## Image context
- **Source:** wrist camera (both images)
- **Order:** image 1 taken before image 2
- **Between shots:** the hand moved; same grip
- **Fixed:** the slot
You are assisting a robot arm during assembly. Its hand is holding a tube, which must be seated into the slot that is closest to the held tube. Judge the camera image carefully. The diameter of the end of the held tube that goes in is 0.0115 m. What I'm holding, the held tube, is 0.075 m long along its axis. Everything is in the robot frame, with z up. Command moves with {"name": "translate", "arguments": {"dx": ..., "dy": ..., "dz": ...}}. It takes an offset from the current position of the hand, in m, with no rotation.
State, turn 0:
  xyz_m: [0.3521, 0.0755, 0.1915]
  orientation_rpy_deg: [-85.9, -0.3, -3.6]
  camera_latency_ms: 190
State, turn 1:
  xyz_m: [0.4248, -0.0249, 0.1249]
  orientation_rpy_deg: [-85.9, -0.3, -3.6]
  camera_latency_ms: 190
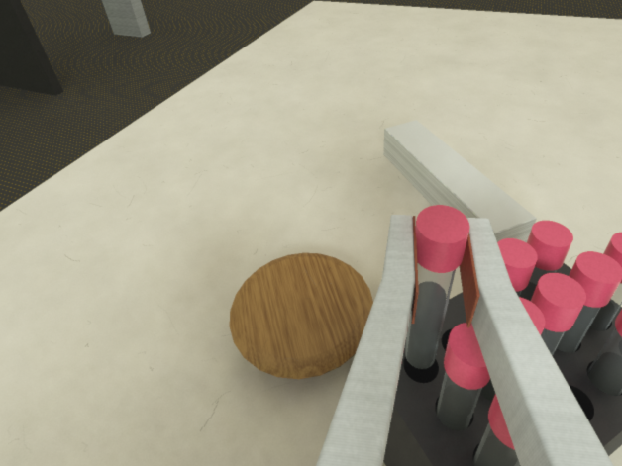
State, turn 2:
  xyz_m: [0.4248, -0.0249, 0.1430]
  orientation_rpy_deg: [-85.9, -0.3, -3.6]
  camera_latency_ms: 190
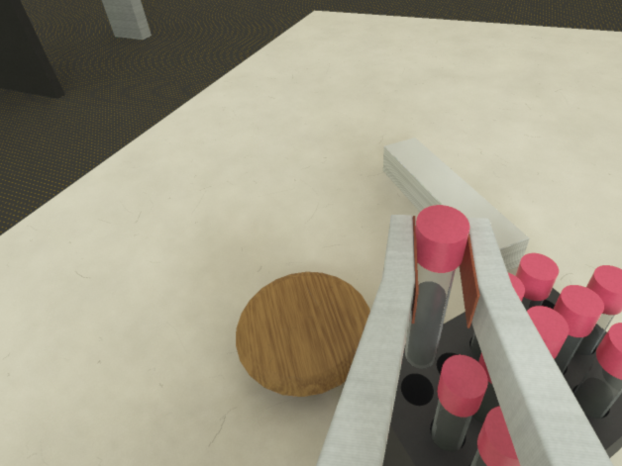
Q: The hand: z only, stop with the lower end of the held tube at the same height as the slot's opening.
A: {"name": "translate", "arguments": {"dx": 0.0000, "dy": 0.0000, "dz": -0.0185}}

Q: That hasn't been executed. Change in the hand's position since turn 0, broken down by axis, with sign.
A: [0.0727, -0.1004, -0.0485]

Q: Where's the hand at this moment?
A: [0.4248, -0.0249, 0.1430]
